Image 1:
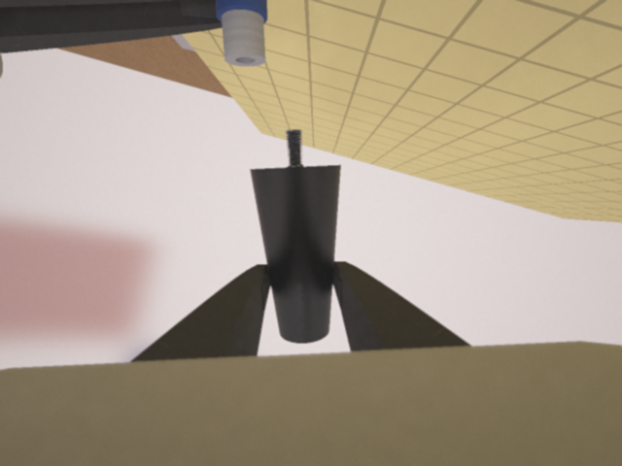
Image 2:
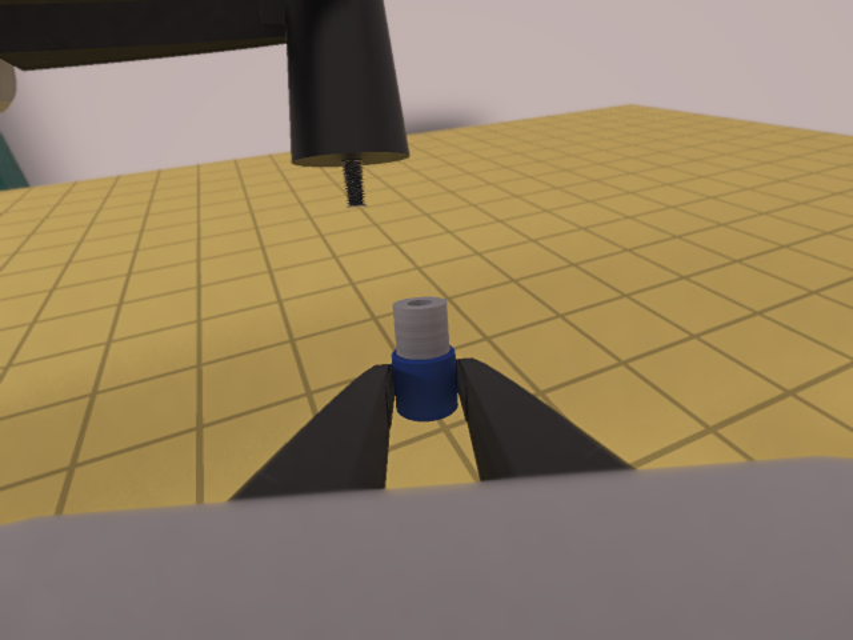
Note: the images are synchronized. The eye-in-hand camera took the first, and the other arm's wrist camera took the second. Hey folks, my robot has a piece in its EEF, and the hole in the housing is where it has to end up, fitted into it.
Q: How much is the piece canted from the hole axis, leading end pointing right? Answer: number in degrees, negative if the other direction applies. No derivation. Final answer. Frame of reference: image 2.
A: 0
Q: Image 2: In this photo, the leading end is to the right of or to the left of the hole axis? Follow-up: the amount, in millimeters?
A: 14.5 mm left
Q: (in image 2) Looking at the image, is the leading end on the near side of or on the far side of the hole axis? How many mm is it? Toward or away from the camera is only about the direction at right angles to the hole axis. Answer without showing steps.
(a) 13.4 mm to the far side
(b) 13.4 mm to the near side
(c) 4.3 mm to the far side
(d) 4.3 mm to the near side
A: a
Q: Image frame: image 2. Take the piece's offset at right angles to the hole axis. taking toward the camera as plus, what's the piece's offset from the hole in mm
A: -13.4 mm
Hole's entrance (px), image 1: (245, 60)
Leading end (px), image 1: (293, 130)
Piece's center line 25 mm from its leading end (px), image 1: (297, 203)
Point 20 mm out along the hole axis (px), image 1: (249, 119)
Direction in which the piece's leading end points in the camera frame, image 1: [-0.05, -0.98, -0.20]
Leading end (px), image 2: (356, 207)
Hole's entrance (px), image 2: (419, 302)
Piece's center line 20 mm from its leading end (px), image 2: (348, 128)
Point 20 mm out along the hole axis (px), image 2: (413, 225)
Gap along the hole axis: 25.3 mm
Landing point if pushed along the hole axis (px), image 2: (366, 297)
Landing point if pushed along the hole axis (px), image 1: (290, 48)
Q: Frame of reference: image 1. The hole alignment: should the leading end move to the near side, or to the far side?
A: Far side
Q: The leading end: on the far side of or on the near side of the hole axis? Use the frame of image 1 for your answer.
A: Near side
